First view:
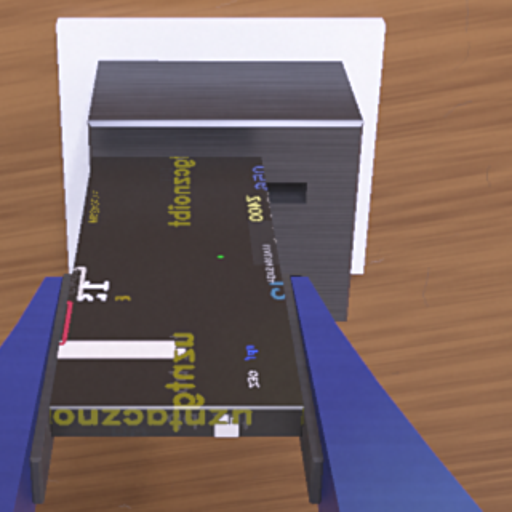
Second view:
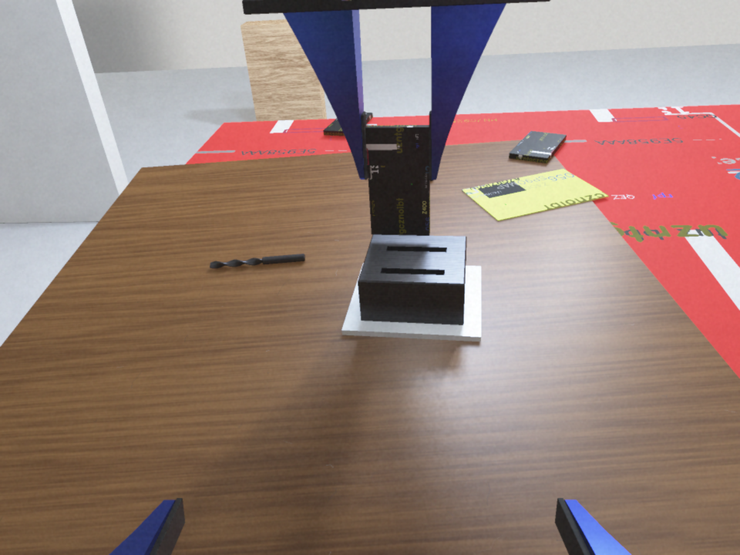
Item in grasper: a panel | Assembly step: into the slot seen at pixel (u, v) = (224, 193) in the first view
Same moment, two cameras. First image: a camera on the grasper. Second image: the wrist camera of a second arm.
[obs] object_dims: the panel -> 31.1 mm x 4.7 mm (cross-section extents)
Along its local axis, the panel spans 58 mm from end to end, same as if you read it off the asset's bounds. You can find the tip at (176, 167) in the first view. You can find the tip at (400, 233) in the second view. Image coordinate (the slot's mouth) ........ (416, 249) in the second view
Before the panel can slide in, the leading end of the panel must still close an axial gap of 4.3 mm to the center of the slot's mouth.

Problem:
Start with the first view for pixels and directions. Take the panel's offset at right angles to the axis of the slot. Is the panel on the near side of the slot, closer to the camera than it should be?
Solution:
Yes
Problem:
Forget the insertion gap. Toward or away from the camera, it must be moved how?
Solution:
Away from the camera
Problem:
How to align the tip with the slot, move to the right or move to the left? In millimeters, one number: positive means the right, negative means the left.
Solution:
9
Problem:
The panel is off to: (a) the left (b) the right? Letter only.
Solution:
a
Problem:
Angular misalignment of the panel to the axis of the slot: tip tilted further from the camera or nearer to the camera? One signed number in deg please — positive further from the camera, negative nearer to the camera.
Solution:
3
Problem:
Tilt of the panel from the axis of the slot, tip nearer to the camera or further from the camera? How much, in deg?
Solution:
Further, 3°
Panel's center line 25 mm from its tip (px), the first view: (176, 253)
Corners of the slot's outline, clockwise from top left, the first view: (142, 182), (307, 182), (306, 204), (143, 204)
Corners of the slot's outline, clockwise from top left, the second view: (387, 246), (447, 247), (446, 252), (386, 250)
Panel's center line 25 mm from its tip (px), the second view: (399, 189)
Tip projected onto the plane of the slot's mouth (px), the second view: (400, 240)
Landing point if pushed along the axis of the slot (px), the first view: (176, 154)
